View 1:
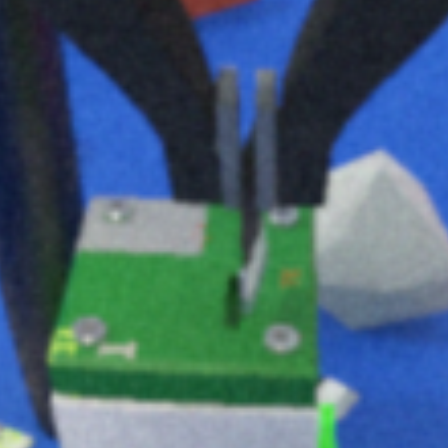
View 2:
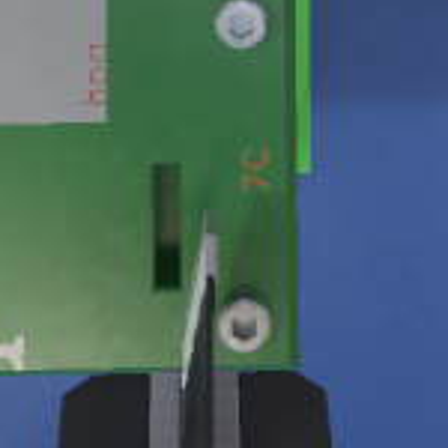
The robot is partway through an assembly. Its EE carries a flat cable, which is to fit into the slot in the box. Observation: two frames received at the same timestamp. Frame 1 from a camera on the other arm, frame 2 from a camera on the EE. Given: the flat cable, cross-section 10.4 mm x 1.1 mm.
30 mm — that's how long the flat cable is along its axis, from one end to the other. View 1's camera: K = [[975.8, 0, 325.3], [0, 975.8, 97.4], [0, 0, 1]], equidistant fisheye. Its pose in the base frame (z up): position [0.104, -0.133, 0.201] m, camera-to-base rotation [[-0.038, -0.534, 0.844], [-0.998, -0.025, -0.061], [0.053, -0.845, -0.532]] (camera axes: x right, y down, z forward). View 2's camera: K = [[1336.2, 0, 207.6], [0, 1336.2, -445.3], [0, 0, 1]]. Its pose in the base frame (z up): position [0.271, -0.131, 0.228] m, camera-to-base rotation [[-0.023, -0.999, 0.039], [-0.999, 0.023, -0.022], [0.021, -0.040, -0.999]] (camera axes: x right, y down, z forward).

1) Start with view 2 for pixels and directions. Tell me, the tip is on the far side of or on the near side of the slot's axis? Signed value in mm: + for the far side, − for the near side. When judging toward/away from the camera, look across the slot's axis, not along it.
2
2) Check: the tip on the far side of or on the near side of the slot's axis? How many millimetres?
2 mm to the far side
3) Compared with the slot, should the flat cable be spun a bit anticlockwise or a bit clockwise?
anticlockwise
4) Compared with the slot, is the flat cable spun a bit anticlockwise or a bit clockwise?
clockwise
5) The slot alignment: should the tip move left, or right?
left
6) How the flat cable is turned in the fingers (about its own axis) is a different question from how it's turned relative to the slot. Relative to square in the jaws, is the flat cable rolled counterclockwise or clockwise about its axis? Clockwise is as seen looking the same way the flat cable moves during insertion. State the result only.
clockwise
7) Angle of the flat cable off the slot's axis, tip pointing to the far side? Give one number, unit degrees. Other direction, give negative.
-6.4
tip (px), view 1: (255, 289)
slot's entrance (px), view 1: (234, 299)
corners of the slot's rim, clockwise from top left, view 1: (228, 273), (243, 274), (240, 327), (224, 327)
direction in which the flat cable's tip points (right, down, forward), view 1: [-0.02, 0.78, 0.62]
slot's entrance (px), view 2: (167, 227)
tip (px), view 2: (201, 262)
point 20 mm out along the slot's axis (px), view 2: (165, 340)
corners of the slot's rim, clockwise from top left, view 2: (154, 166), (179, 165), (180, 289), (155, 290)
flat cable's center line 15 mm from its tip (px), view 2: (198, 371)
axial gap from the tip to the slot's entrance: 4 mm
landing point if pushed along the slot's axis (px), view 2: (200, 243)
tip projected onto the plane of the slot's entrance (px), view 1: (255, 307)
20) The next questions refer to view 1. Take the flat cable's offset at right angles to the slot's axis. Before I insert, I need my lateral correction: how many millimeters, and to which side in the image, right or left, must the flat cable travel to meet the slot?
3 mm, left
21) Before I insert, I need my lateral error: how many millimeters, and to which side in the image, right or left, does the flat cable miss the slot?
3 mm, right
